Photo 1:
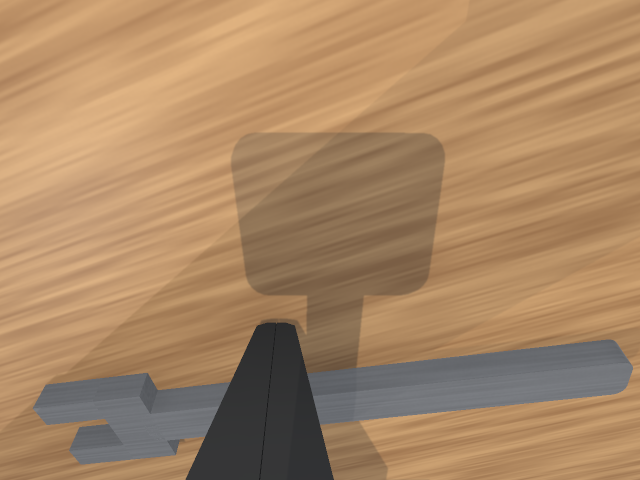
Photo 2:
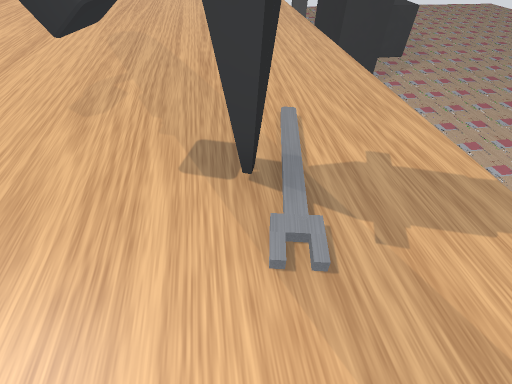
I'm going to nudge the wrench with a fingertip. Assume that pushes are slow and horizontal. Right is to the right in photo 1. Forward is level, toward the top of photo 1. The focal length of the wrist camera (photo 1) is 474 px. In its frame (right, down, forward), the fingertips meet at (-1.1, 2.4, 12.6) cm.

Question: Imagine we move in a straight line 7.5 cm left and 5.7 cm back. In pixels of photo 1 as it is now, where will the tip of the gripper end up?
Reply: (61, 450)

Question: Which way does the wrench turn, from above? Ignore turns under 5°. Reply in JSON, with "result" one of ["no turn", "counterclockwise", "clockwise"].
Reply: {"result": "counterclockwise"}

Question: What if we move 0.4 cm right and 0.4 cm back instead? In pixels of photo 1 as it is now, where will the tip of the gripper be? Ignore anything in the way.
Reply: (294, 339)

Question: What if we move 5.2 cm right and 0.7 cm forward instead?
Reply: (476, 308)

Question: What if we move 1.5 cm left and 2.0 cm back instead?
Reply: (227, 378)
